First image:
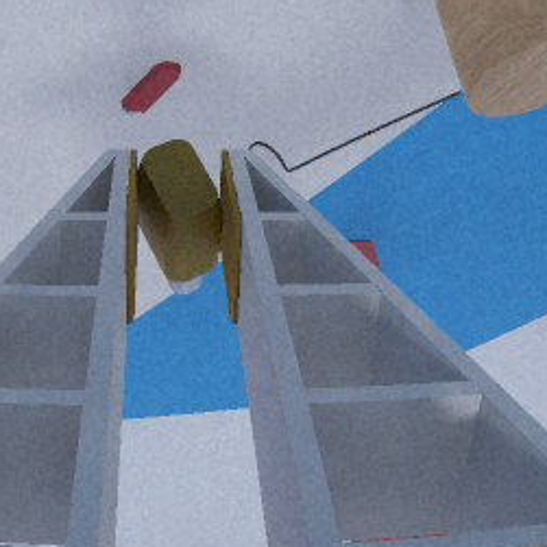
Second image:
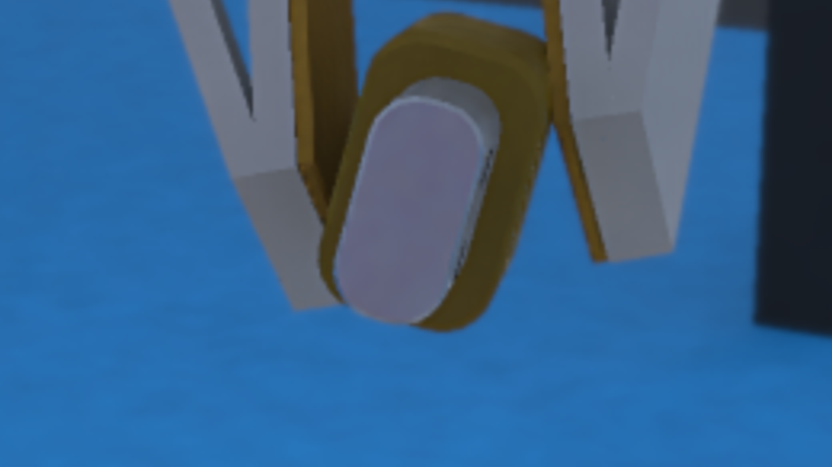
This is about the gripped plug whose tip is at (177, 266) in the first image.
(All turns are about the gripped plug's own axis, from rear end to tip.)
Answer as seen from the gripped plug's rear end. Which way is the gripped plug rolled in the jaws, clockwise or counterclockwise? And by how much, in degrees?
25° counterclockwise
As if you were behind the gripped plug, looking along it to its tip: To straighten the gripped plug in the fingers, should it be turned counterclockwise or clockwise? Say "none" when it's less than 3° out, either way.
clockwise
